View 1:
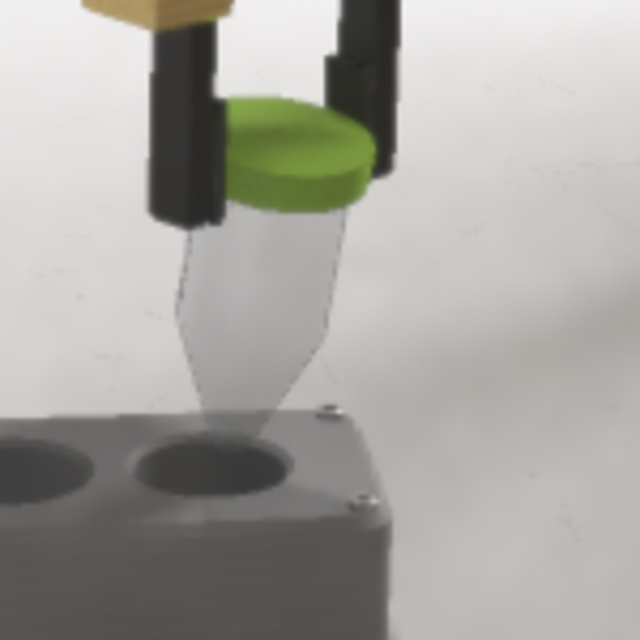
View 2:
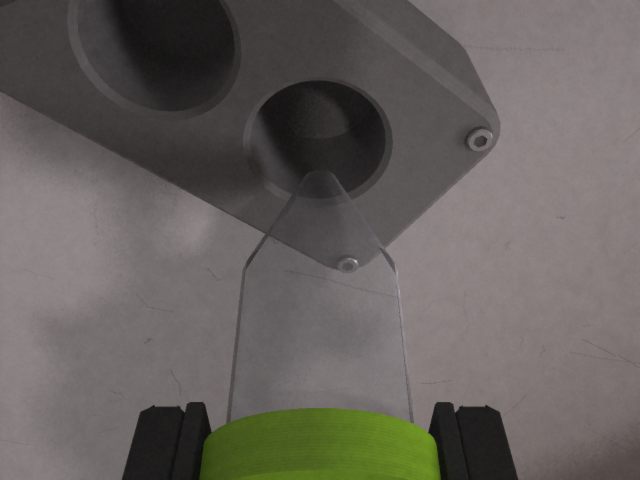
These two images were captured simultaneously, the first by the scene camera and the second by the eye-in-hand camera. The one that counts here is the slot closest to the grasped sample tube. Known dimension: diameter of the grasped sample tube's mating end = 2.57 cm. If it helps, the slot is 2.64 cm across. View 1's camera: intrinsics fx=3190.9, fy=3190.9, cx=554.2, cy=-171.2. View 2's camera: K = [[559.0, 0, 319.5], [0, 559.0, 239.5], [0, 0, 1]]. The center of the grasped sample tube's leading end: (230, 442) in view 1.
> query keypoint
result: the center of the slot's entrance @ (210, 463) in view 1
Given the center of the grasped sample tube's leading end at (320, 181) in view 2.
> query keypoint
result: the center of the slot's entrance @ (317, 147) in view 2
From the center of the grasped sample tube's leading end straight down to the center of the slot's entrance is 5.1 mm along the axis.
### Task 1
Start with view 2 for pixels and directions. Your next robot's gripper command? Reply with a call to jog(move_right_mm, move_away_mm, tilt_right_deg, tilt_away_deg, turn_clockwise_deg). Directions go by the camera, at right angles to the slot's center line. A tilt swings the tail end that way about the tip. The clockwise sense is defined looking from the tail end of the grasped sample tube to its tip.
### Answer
jog(-0.4, -4.4, 0, -10, 0)
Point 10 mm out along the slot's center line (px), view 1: (211, 408)
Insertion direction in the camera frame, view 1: [-0.05, 0.98, 0.19]
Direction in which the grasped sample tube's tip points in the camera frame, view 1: [-0.18, 0.94, 0.31]
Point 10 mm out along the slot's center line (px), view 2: (317, 176)
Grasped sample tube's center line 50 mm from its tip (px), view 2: (320, 444)
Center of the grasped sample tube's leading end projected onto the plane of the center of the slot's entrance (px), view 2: (320, 166)
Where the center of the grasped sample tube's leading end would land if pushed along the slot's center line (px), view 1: (229, 470)
